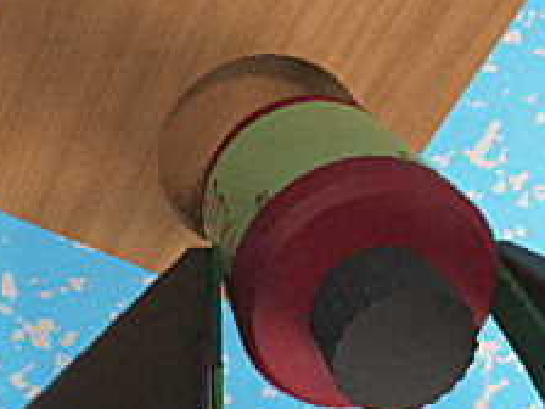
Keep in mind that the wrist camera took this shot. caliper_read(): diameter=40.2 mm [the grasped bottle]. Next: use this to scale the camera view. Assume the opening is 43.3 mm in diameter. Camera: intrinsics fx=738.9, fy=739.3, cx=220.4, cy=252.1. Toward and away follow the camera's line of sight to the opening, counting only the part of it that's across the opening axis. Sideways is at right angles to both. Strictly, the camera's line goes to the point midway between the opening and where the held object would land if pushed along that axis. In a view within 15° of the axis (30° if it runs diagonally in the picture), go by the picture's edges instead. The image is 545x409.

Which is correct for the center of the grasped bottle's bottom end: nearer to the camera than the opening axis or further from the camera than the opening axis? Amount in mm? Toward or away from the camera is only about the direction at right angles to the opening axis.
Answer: 6 mm further
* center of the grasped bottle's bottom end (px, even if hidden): (300, 192)
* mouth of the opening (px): (263, 160)
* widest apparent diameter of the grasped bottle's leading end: 185 px
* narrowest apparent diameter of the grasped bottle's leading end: 163 px
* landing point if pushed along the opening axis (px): (291, 174)
